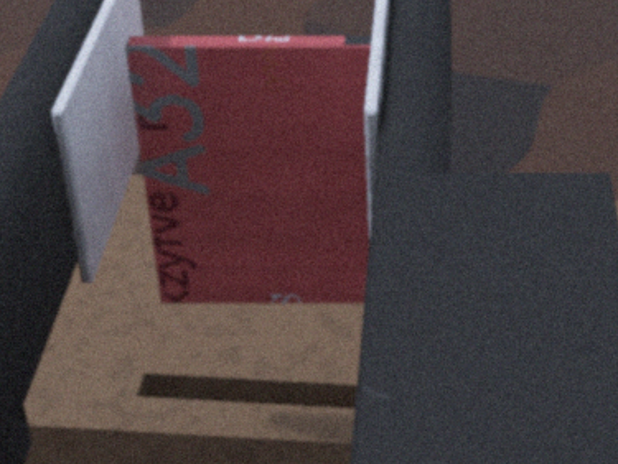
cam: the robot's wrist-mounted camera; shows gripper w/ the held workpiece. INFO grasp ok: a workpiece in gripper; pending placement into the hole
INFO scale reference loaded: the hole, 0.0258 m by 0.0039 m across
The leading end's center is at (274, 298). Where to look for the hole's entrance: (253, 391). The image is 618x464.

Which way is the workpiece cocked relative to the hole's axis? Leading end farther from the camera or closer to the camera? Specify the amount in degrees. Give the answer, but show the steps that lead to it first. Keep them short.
If it were straight, the workpiece would be seen about 52° from end-on
It's seen about 49° from end-on
Its top leans 52 - 49 = 3° closer to the camera, so its leading end points farther from the camera
So: farther, 3°

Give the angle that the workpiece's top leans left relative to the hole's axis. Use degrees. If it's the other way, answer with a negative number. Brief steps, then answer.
Leading end at (274, 298)
30 mm back along its center line: (254, 58)
If it were straight, that would be at (269, 51)
The difference has a component of 15.3 px left
At about 10.45 px/mm, that's 15.3 / 10.45 = 1.5 mm
Its top leans asin(1.5 / 30) = 3° that way, so its leading end points right
So: 3

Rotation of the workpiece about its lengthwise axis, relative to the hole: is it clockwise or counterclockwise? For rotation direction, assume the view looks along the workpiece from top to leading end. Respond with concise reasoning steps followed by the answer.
Across its leading end, its midline runs from (163, 298) to (386, 298)
Matched to the hole, that would run from (163, 295) to (386, 300)
So it's rolled about 2° counterclockwise
So: counterclockwise

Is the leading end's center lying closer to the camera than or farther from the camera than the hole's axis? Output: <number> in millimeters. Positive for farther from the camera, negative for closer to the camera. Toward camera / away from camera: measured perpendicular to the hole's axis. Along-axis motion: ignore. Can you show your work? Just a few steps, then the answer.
Leading end at (274, 298), hole at (253, 391)
Gap along the axis ≈ 14.6 mm
Pushed straight in, it lands at (277, 401)
Its miss has a component of 12.4 px closer to the camera
Scale that way ≈ 6.19 px/mm
Offset = 12.4 / 6.19 = 2.0 mm
So: -2.0
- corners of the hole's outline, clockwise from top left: (144, 373), (368, 385), (365, 409), (135, 396)
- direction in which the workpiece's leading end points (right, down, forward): [0.00, 0.87, 0.49]
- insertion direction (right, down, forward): [-0.04, 0.89, 0.45]
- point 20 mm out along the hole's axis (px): (248, 247)
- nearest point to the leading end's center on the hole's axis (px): (250, 287)
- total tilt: 4°
